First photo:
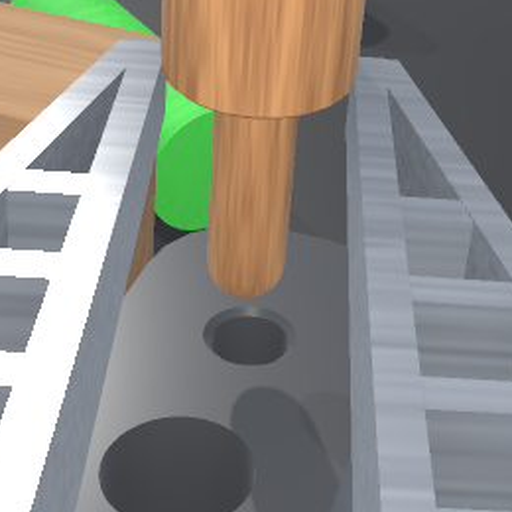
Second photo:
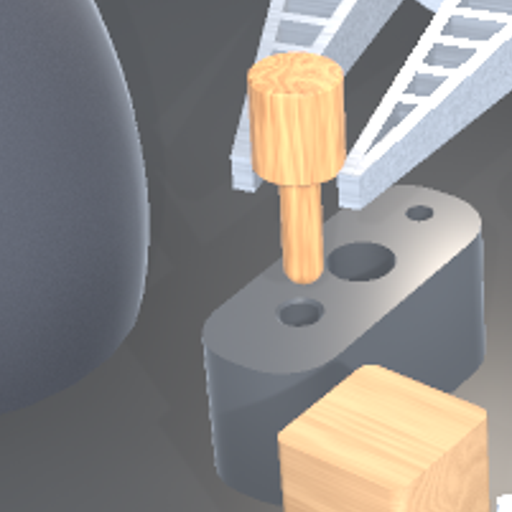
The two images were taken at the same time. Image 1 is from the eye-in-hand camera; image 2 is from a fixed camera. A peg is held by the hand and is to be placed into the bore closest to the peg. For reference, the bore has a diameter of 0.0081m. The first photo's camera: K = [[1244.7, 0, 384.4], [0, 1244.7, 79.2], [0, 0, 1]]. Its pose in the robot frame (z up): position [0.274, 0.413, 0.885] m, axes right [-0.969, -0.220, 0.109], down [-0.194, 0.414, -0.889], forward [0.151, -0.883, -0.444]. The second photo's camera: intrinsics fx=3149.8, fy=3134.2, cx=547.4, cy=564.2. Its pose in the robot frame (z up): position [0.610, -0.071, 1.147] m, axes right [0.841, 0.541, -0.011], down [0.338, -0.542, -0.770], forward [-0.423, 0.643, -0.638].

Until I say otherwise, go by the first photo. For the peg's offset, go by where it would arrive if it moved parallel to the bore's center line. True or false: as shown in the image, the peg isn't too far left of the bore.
False
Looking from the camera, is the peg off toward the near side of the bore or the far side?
Near side
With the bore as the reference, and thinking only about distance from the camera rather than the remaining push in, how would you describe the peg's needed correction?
Further from the camera
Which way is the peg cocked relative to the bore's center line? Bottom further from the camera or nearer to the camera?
further
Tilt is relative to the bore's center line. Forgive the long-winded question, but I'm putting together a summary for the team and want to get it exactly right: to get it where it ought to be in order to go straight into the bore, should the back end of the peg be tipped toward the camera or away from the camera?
Away
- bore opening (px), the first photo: (249, 335)
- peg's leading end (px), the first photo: (244, 288)
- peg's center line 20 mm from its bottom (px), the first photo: (255, 118)
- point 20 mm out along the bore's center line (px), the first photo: (262, 167)
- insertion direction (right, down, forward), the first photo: [-0.11, 0.89, 0.44]
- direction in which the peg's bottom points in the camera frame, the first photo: [-0.11, 0.86, 0.50]
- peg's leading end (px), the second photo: (304, 281)
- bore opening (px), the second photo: (299, 312)
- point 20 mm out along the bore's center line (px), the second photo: (293, 223)
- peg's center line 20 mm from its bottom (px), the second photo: (300, 188)
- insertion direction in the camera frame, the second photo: [0.01, 0.77, 0.64]
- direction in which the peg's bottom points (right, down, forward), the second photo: [-0.01, 0.80, 0.59]
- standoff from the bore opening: 6.5 mm
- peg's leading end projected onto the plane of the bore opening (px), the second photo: (306, 309)
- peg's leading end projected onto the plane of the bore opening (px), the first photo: (240, 341)
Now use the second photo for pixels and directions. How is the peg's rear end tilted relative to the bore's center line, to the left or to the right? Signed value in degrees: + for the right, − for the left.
1
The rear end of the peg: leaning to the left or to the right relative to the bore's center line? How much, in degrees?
right, 1°
